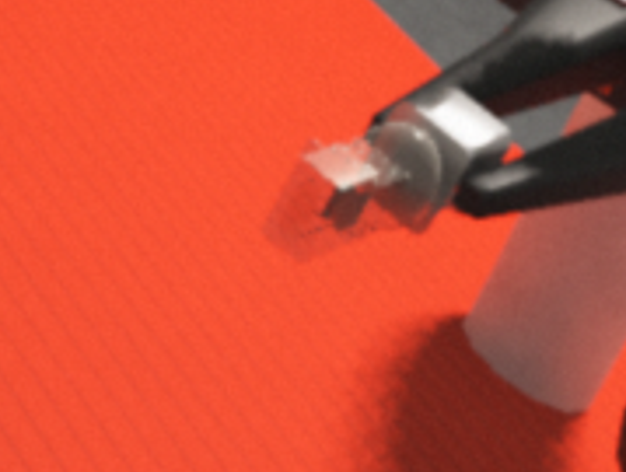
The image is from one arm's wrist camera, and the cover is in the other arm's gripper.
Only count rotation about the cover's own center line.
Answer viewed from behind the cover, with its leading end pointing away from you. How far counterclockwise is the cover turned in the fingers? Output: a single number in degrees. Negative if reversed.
4

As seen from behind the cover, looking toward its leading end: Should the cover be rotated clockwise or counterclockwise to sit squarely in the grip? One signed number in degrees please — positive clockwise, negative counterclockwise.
4
